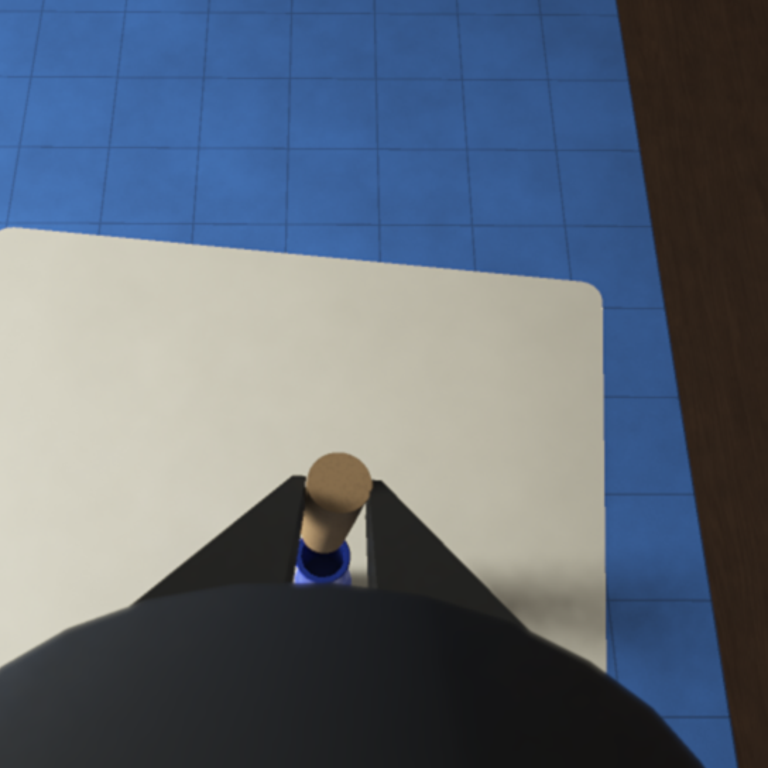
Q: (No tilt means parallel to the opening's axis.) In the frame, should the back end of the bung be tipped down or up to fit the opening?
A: down
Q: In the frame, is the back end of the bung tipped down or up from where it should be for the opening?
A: up
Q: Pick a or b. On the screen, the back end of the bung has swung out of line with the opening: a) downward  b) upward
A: b
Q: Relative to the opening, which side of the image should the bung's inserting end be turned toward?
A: Right
